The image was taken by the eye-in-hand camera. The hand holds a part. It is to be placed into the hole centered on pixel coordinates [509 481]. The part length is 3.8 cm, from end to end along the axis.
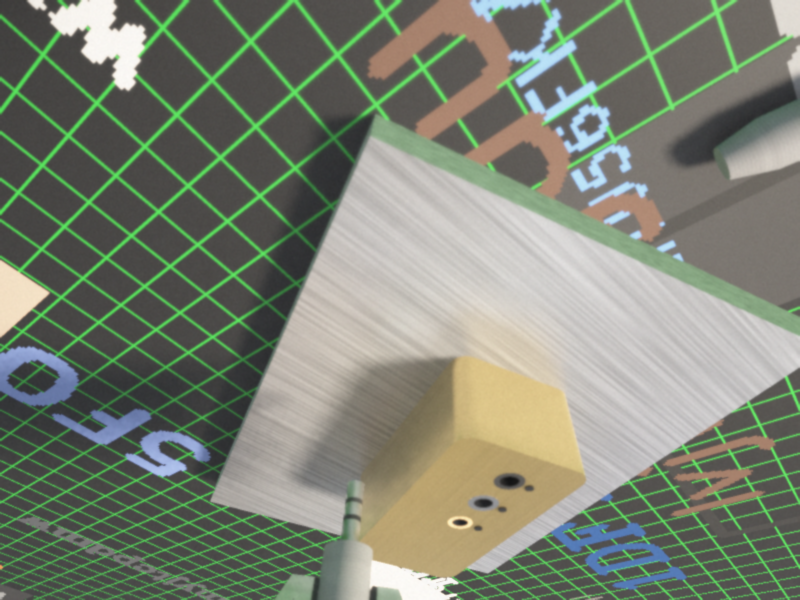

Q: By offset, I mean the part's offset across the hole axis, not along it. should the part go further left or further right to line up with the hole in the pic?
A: further right
